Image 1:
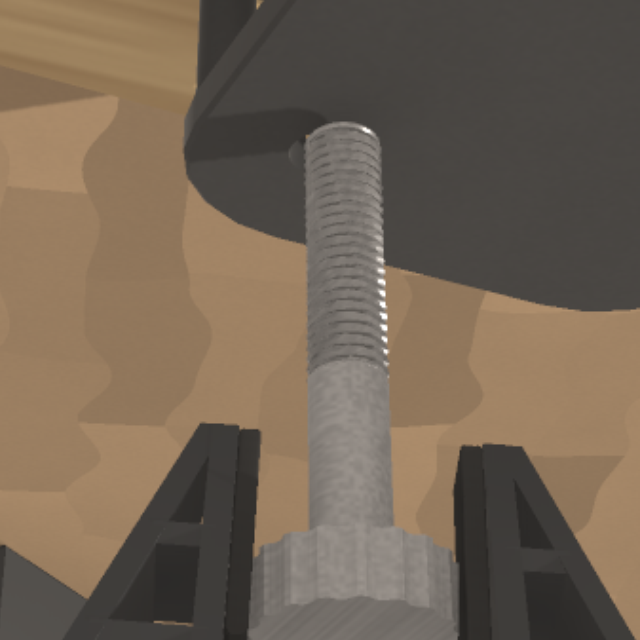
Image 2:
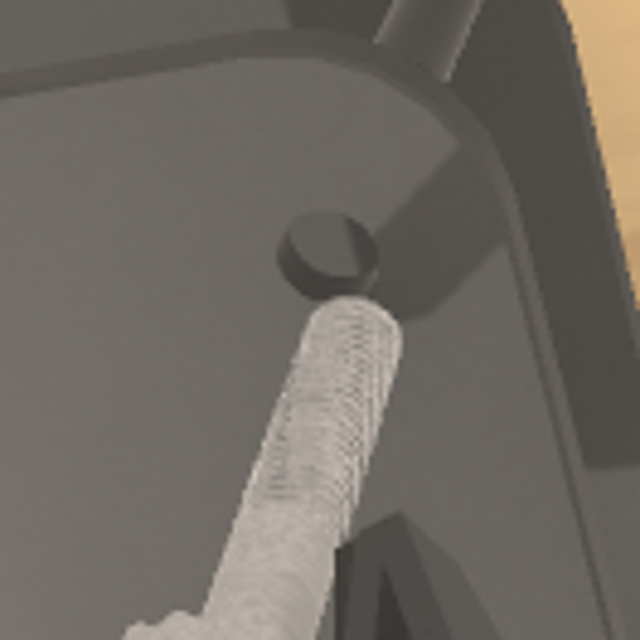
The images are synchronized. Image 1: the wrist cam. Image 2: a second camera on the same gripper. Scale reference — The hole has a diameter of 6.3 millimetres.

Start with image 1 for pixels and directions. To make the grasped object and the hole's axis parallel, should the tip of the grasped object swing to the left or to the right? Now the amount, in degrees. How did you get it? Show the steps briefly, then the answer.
Tip at (342, 142)
30 mm back along its center line: (350, 487)
If it were straight, that would be at (345, 497)
The difference has a component of 5.1 px to the right
At about 14.4 px/mm, that's 5.1 / 14.4 = 0.4 mm
Its back end leans asin(0.4 / 30) = 1° that way, so its tip points to the left
Final answer: right, 1°
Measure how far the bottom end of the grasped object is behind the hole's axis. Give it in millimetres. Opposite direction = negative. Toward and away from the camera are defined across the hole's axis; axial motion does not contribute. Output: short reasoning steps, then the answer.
Image 1: tip at (342, 142), hole at (327, 154)
Image 2: tip at (354, 336), hole at (327, 257)
Let g be the gap along the axis, d the offset away from image 1's camera, and s the offset to the right in image 1
s ≈ 1.2 mm
In image 1 it looks -0.9 mm out along the axis: 0.83 g + 0.56 d = -0.9
In image 2 it looks 3.4 mm across the axis (right is positive): -0.89 d - 0.46 s = 3.4
Solving: g = 1.9 mm, d = -4.4 mm
Final answer: -4.4
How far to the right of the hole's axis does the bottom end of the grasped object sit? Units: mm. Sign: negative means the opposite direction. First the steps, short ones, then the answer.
Tip at (342, 142), hole at (327, 154)
Gap along the axis ≈ 1.9 mm
Pushed straight in, it lands at (342, 122)
Its miss has a component of 15.0 px to the right
Scale that way ≈ 12.58 px/mm
Offset = 15.0 / 12.58 = 1.2 mm
Final answer: 1.2
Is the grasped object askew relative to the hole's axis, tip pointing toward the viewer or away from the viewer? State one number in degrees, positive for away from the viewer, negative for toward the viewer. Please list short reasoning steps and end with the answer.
If it were straight, the grasped object would be seen about 56° from end-on
It's seen about 53° from end-on
Its back end leans 56 - 53 = 3° toward the viewer, so its tip points away from the viewer
Final answer: 3
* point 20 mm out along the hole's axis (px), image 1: (328, 375)
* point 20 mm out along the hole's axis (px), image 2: (249, 428)
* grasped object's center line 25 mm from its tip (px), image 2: (270, 589)
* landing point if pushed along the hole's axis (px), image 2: (360, 321)
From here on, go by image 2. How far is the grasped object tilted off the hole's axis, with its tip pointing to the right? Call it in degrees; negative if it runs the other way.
-2
